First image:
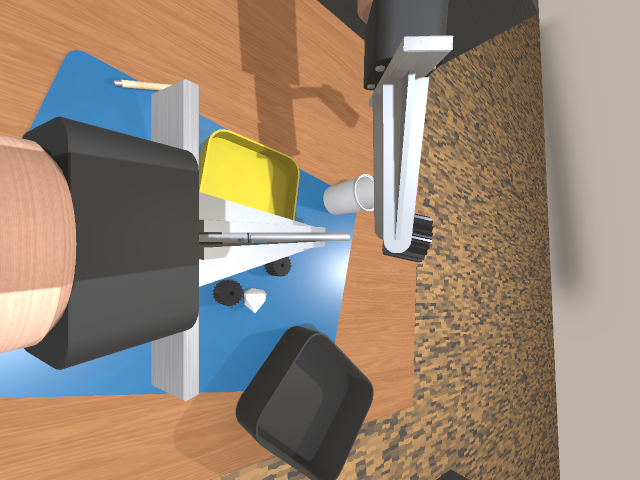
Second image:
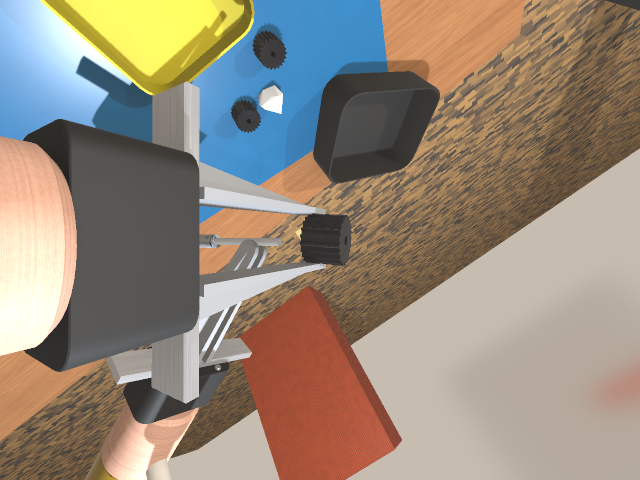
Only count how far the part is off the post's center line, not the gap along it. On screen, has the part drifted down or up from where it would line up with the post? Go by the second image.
Up
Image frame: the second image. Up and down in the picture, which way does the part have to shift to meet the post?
Down
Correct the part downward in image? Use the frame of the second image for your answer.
Yes
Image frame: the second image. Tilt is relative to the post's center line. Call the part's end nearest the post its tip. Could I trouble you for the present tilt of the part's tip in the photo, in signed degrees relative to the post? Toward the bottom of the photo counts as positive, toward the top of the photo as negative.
-3°
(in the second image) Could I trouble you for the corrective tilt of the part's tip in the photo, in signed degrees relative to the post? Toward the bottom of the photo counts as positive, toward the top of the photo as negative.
+3°
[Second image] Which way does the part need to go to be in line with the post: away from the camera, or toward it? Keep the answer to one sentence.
It needs to go away from the camera.
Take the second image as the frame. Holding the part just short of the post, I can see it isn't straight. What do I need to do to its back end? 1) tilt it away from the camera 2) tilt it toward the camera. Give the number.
2
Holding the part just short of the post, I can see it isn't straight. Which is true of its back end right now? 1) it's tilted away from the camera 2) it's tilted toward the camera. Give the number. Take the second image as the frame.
1
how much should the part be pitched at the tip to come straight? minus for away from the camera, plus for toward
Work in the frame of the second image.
-12°
